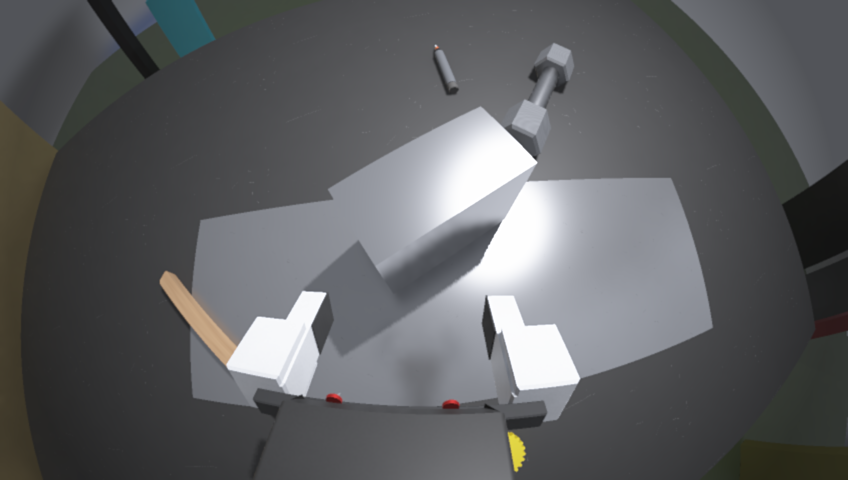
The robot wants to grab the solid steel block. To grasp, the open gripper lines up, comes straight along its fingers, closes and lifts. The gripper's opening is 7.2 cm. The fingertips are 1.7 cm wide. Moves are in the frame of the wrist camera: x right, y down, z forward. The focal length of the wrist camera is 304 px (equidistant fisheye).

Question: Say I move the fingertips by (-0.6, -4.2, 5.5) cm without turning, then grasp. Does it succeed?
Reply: No

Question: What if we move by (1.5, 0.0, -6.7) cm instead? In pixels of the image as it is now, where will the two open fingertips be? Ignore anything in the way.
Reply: (311, 360) and (580, 359)

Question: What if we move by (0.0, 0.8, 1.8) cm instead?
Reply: (342, 312) and (477, 315)

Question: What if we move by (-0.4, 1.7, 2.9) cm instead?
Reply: (341, 323) and (466, 326)

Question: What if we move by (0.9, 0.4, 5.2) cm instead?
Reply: (368, 295) and (480, 296)

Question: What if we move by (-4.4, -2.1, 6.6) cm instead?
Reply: (300, 255) and (400, 257)

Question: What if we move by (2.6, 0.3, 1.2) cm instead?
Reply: (386, 309) and (526, 308)

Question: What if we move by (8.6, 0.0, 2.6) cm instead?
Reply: (499, 296) and (607, 292)
